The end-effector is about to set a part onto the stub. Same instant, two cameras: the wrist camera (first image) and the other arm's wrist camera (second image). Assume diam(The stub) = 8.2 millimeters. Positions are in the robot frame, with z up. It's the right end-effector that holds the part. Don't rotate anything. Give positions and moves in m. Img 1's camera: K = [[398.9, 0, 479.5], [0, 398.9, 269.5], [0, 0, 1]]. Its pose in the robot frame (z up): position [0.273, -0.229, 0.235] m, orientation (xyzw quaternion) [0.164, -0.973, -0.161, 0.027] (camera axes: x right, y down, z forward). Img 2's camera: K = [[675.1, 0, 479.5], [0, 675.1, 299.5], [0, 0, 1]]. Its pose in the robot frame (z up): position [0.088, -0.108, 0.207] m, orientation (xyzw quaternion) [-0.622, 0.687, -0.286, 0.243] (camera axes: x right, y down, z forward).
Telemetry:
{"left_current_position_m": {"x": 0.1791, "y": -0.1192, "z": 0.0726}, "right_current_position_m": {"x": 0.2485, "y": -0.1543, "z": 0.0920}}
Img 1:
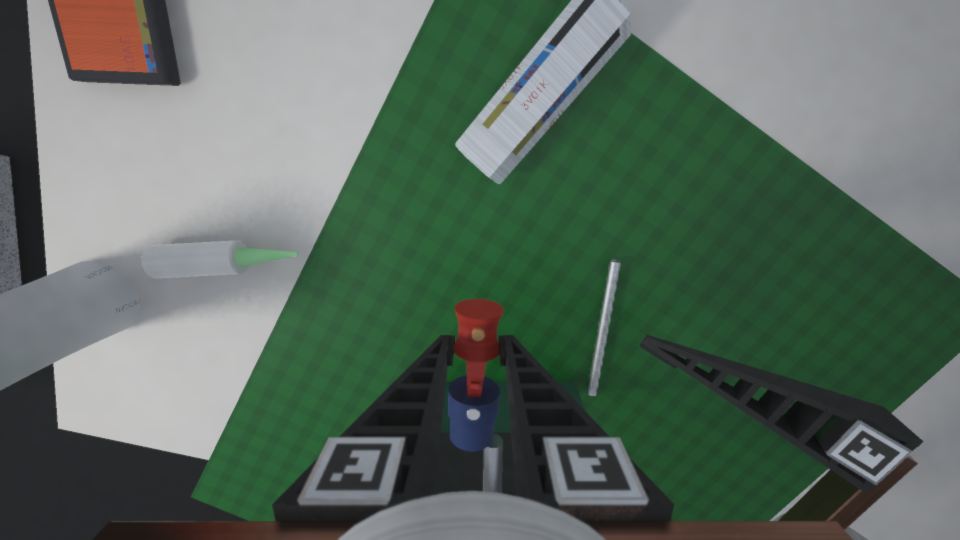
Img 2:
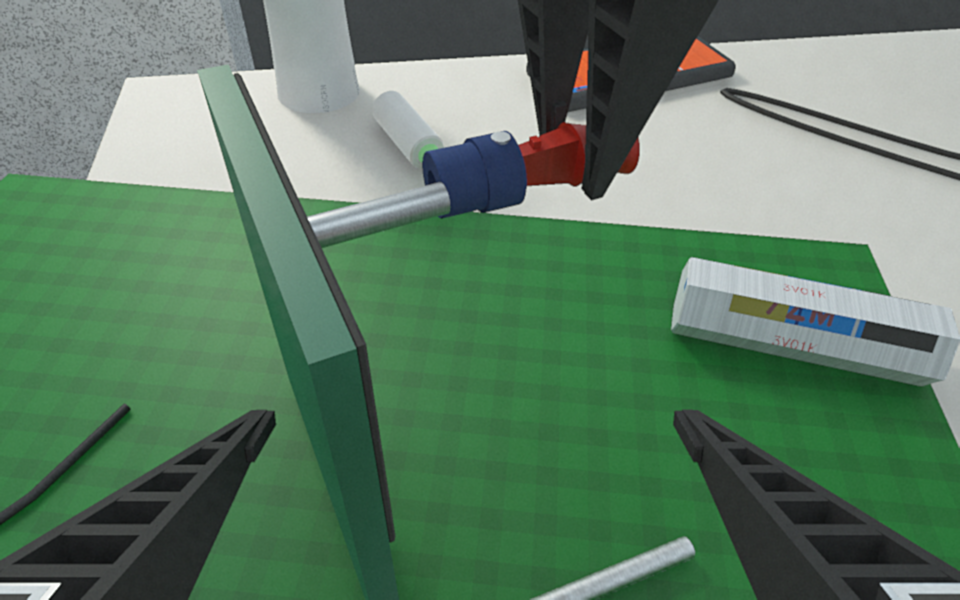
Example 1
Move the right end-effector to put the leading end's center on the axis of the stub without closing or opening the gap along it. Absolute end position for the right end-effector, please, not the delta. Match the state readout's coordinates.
{"x": 0.2399, "y": -0.1573, "z": 0.0944}
